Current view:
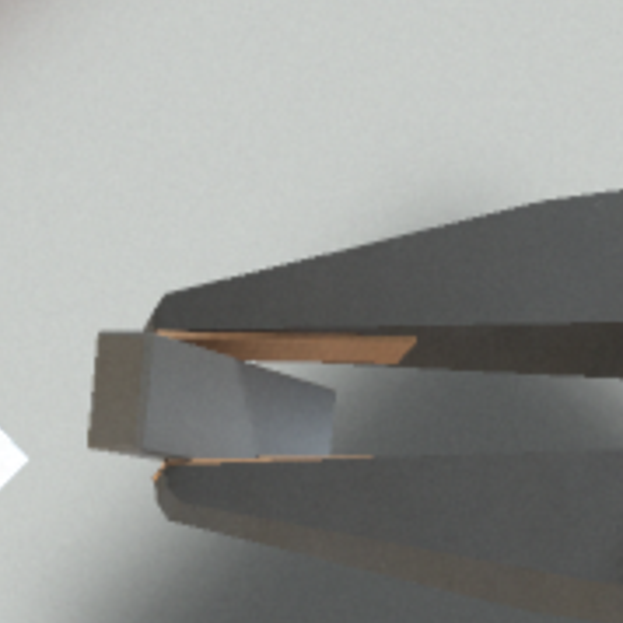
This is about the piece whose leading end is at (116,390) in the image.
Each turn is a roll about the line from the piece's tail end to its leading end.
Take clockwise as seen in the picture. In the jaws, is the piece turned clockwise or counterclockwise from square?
clockwise
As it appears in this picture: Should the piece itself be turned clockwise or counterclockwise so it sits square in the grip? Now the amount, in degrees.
counterclockwise, 16°
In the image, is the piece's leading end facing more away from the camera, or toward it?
toward
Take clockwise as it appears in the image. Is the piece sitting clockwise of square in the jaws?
yes
